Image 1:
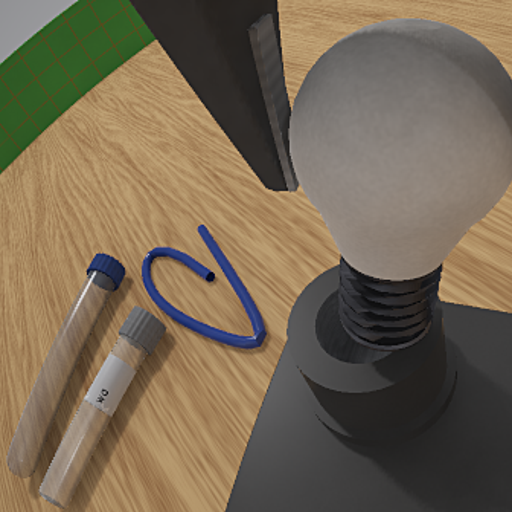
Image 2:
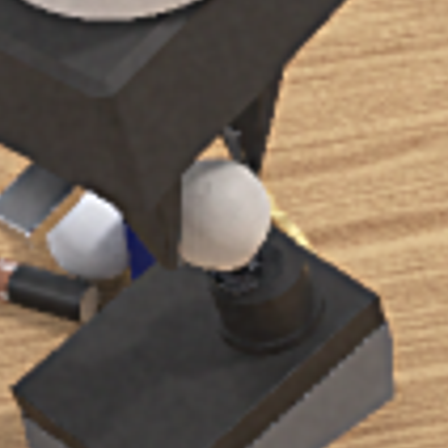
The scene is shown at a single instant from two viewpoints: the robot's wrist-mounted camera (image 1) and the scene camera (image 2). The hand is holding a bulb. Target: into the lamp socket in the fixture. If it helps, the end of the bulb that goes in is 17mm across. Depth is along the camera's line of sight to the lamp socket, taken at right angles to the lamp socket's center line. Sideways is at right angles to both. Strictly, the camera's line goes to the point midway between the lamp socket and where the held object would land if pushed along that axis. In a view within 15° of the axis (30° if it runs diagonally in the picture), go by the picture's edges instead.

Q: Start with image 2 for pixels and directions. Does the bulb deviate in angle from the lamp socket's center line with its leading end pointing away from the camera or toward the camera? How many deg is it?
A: Away, 15°
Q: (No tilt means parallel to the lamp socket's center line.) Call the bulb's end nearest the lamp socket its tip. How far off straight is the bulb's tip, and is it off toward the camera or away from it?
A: 15°, away from the camera
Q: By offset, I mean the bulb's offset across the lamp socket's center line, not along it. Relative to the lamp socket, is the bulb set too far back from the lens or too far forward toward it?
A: Too far forward toward the lens, 2.0 mm.
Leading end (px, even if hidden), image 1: (385, 317)
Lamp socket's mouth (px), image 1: (362, 319)
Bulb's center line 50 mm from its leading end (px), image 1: (420, 37)
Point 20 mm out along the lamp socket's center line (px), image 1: (341, 249)
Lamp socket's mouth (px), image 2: (254, 265)
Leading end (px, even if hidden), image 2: (238, 269)
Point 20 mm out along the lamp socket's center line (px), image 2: (238, 221)
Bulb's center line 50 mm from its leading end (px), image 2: (205, 190)
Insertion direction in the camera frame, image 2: [0.12, 0.59, 0.80]
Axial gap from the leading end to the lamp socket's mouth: 3.0 mm
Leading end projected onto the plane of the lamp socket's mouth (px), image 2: (240, 275)
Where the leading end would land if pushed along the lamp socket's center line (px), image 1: (388, 326)
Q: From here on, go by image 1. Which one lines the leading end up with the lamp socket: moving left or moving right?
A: Left
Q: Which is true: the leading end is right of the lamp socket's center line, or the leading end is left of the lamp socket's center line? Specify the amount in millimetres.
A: Right, 4.1 mm
